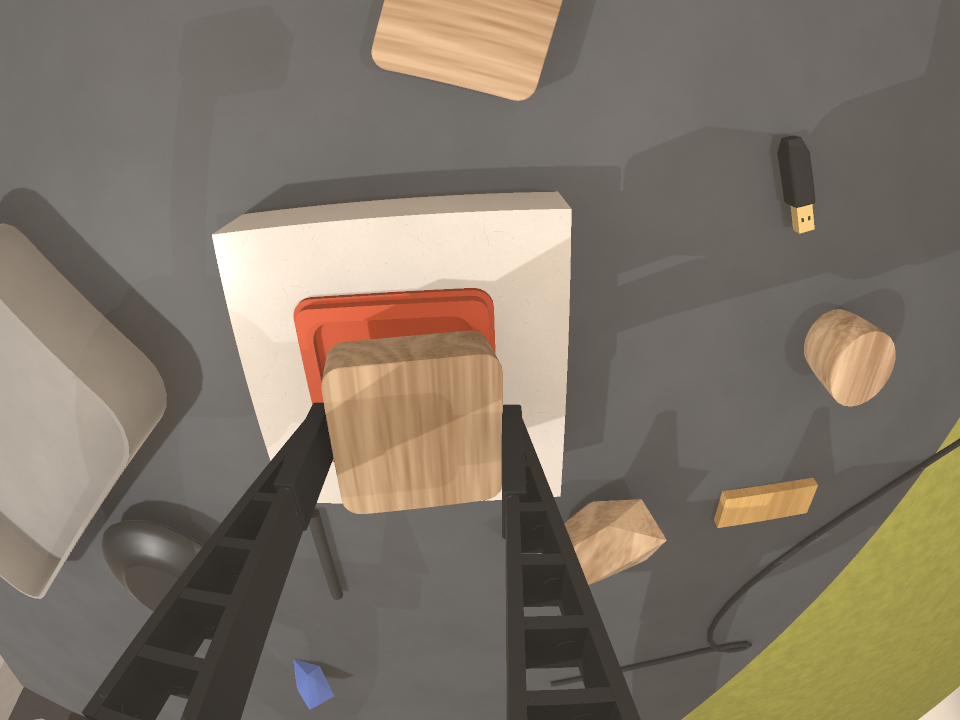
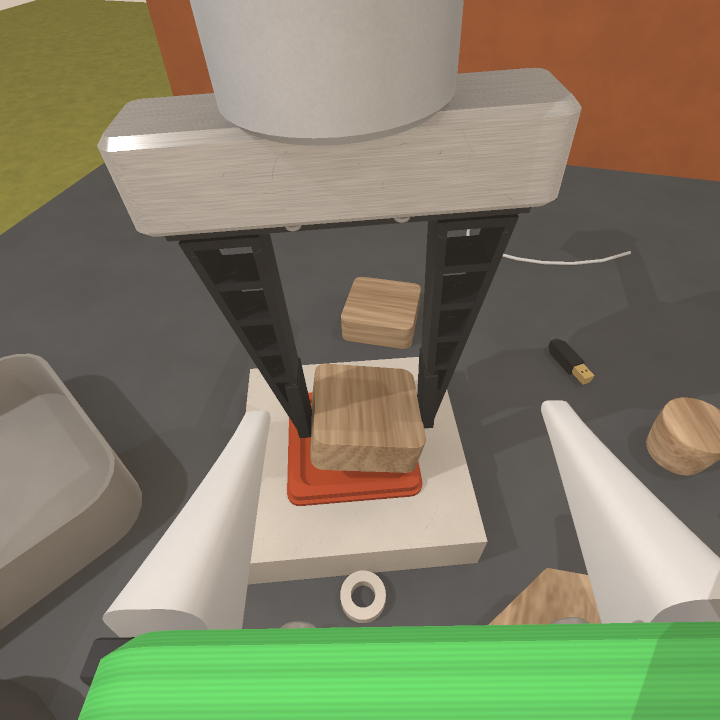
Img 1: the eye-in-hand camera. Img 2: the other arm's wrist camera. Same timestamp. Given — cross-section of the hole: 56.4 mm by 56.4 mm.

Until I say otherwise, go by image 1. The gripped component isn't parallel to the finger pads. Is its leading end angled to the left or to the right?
left
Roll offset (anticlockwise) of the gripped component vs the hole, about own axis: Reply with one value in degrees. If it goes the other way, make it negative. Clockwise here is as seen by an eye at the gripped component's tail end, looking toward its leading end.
-2
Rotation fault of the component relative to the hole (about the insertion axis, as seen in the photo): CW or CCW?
CW
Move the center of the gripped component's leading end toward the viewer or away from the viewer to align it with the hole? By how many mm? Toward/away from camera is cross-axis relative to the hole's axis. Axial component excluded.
0 mm
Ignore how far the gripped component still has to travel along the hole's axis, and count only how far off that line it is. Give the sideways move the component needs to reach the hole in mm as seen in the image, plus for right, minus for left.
-6 mm
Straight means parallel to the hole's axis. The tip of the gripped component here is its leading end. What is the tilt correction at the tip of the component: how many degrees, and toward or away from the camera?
7° toward the camera
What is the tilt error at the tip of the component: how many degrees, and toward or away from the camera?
7° away from the camera
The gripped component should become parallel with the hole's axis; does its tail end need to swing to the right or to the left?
left
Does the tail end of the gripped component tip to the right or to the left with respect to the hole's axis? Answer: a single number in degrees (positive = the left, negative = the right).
-8
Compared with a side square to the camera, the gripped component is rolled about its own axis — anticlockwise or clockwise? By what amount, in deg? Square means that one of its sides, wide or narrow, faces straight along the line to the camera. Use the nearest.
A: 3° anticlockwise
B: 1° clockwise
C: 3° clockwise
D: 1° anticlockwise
C
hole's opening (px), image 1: (398, 390)
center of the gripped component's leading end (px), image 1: (412, 409)
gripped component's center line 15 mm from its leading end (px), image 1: (416, 431)
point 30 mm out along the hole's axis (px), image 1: (387, 440)
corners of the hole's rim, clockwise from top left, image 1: (309, 323), (472, 315), (479, 449), (337, 453)
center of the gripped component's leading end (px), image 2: (361, 428)
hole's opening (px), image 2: (351, 436)
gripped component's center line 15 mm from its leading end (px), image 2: (366, 410)
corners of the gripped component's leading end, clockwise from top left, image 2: (312, 389), (404, 394), (418, 473), (310, 469)
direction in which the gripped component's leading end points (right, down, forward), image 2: [-0.15, 0.74, 0.66]
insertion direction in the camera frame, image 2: [0.01, 0.68, 0.73]
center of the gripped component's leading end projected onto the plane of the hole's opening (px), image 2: (362, 438)
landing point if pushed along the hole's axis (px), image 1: (415, 394)
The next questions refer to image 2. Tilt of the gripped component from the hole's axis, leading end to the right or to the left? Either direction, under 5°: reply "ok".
left
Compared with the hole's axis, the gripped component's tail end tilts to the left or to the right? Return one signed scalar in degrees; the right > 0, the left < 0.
10
